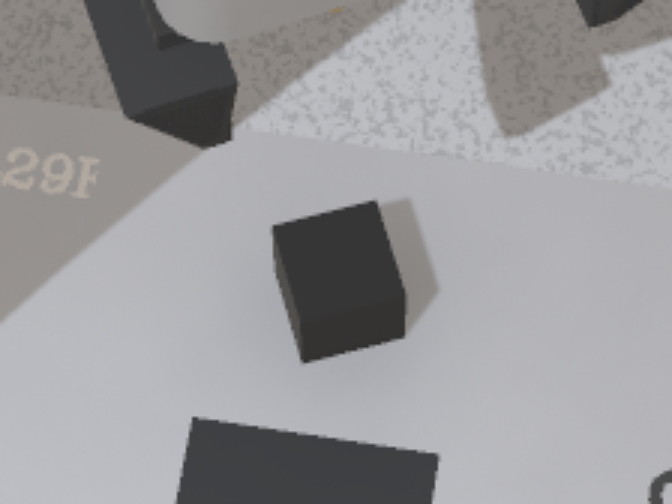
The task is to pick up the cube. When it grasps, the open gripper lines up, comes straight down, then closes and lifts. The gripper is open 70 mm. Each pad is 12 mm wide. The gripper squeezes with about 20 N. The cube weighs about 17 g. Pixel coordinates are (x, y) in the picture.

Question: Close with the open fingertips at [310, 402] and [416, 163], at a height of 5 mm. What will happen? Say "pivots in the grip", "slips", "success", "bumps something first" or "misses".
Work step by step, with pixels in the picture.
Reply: Way in: clear.
The fingers overlap it by 21 mm from their tips.
Width at the pads: 36 mm
Once gripped, the pads press on it about 5° from head-on.
Weight: about 17 g
Center of mass: [338, 282], 4 mm horizontally from the middle of where it's gripped
The pads can hold that.
Answer: success
